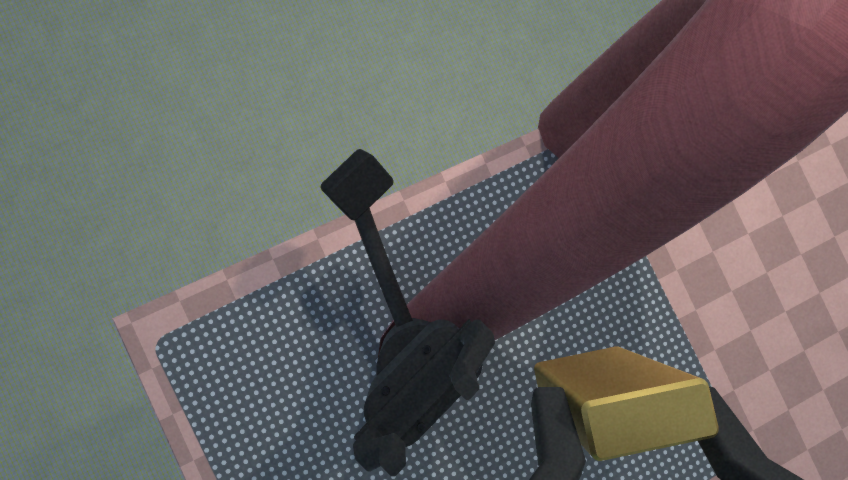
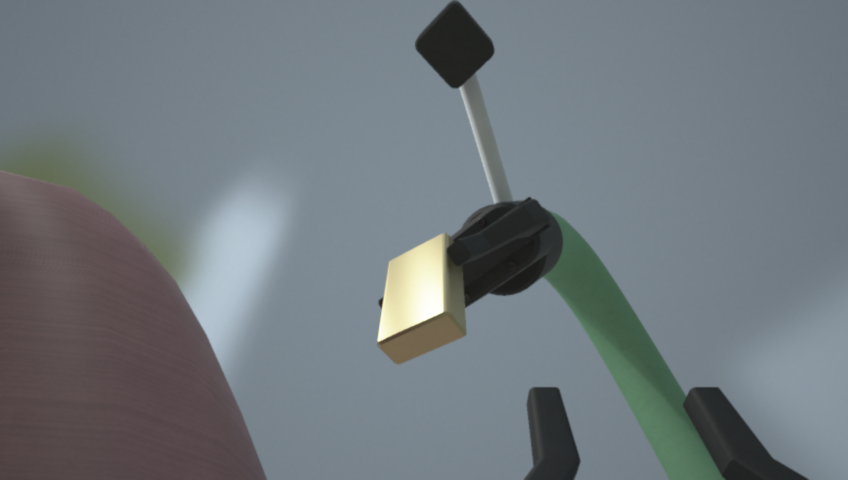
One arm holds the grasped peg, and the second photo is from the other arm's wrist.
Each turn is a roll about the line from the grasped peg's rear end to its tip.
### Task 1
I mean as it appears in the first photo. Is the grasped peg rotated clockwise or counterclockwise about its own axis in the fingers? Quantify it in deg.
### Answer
Counterclockwise, 11 degrees

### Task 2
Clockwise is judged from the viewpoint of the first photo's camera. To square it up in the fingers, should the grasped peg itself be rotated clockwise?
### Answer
Yes
